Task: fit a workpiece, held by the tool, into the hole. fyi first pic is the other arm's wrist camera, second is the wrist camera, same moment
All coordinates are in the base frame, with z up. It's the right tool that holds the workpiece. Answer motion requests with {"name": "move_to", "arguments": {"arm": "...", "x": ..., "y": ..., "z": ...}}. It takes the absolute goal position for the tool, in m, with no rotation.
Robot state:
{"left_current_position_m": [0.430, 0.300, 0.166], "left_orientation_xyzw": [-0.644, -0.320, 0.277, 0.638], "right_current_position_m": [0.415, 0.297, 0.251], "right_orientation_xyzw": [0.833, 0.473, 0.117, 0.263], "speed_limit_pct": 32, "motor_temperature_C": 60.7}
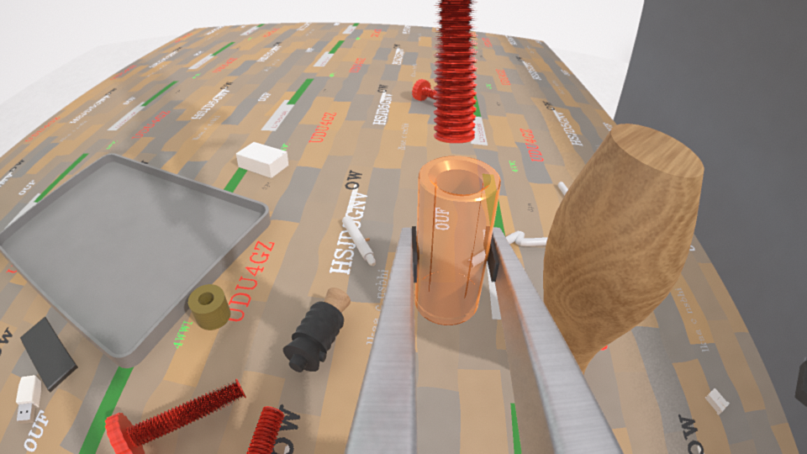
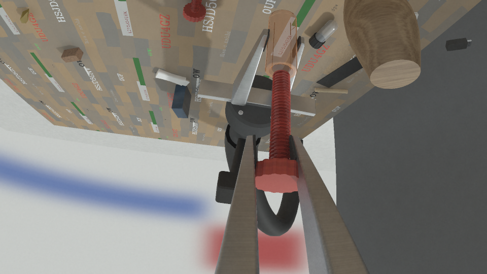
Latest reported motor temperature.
60.7 C

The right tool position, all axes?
[0.415, 0.297, 0.251]

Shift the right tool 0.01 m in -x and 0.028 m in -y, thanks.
{"name": "move_to", "arguments": {"arm": "right", "x": 0.405, "y": 0.269, "z": 0.251}}
